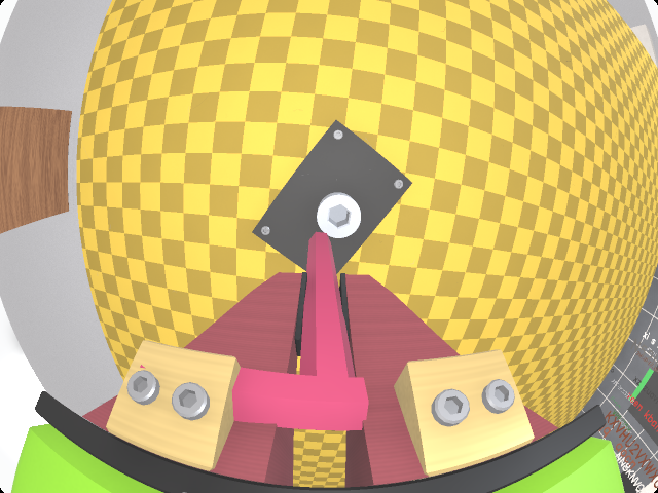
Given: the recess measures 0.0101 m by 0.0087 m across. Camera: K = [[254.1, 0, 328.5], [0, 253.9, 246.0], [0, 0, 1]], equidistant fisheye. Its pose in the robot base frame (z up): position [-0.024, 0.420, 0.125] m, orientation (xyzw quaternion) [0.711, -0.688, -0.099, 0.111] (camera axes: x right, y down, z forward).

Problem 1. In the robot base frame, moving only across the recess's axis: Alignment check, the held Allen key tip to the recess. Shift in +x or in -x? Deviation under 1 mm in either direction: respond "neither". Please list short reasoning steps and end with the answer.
Move right ≈ 8.5 mm, along [0.03, -1.00, 0.00]
Move down in the image ≈ -10.5 mm, along [-1.00, -0.03, 0.00]
x: 8.5 × 0.03 + -10.5 × -1.0 = 10.8 mm
Answer: +x
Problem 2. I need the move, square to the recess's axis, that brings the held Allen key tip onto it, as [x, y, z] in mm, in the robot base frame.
[10.8, -8.1, 0.0]
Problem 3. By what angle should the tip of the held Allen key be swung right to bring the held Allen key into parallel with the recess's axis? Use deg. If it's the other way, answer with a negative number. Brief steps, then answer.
Tip at (319, 241)
50 mm back along its center line: (323, 298)
If it were straight, that would be at (315, 294)
The difference has a component of 7.2 px right
At about 3.86 px/mm, that's 7.2 / 3.86 = 1.9 mm
Its tail end leans asin(1.9 / 50) = 2° that way, so its tip points left
Answer: 2
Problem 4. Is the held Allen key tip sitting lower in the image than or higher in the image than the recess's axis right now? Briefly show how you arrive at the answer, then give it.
Tip at (319, 241), recess at (339, 216)
Gap along the axis ≈ 2.1 mm
Pushed straight in, it lands at (320, 239)
Its miss has a component of 22.9 px down in the image
Scale that way ≈ 2.18 px/mm
Offset = 22.9 / 2.18 = 10.5 mm
Answer: Lower
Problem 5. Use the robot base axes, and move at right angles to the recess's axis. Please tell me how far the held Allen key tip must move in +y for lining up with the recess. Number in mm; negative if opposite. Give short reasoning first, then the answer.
Move right ≈ 8.5 mm, along [0.03, -1.00, 0.00]
Move down in the image ≈ -10.5 mm, along [-1.00, -0.03, 0.00]
y: 8.5 × -1.0 + -10.5 × -0.03 = -8.2 mm
Answer: -8.2
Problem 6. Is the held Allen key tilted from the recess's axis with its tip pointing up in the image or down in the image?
Up
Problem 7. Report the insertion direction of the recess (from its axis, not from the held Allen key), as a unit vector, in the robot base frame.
[0.00, 0.00, -1.00]
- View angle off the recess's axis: 11°
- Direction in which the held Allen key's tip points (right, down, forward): [-0.05, -0.32, 0.95]
